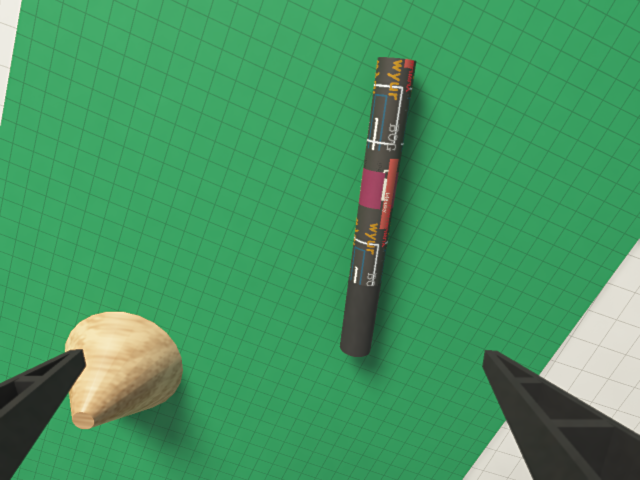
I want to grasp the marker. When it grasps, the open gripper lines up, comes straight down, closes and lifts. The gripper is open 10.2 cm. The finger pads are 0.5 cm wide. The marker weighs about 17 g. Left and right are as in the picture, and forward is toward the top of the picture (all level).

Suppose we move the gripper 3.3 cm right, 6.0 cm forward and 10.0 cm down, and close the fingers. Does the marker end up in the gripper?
Yes
